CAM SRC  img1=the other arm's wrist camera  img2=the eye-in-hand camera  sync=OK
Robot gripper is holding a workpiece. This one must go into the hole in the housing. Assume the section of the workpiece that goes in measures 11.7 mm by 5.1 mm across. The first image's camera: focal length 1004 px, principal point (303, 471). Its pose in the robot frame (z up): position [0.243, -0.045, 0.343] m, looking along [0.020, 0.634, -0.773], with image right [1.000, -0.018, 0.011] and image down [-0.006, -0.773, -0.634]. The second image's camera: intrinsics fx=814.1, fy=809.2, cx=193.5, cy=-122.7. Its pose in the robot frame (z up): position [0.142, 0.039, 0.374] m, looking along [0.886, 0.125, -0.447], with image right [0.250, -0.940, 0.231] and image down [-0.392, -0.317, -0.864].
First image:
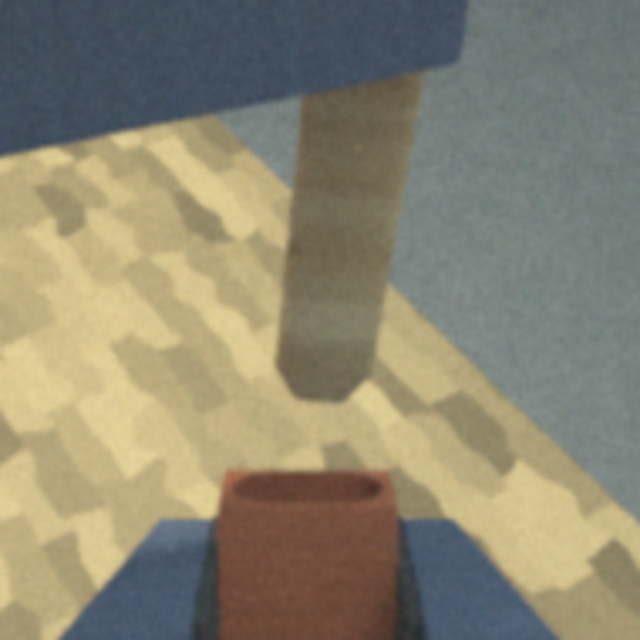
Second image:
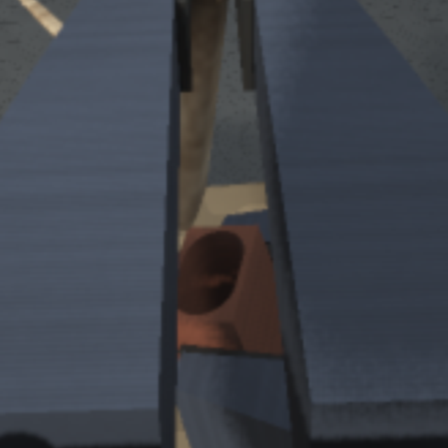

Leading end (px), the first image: (319, 394)
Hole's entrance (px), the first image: (307, 487)
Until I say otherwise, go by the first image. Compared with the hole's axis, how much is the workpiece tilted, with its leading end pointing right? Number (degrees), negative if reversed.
-6
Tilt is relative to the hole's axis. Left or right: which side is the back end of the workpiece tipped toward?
Right
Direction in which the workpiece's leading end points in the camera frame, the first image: [-0.10, 0.75, 0.65]
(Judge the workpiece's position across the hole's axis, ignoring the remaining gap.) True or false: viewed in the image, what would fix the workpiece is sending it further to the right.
False
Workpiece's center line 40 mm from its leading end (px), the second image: (207, 23)
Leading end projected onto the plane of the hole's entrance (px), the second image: (206, 264)
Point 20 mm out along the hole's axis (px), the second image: (173, 185)
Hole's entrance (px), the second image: (208, 270)
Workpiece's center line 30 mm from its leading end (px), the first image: (352, 159)
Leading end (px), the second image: (186, 216)
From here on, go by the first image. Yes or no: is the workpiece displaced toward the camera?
No
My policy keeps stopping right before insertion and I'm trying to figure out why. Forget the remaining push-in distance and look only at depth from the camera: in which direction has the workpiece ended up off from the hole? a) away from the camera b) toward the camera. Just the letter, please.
a
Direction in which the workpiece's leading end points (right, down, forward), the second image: [-0.09, 0.94, 0.33]
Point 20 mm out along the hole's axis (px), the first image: (307, 326)
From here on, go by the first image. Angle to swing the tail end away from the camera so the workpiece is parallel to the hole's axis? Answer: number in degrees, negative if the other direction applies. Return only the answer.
23
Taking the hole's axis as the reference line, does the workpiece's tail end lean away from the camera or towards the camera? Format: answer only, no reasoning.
Towards
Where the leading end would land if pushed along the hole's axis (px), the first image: (319, 484)
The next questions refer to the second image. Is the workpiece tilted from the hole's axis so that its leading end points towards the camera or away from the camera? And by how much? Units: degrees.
Away, 8°
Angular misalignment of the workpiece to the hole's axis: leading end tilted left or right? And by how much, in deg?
Left, 22°
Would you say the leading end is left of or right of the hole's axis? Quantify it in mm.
0 mm
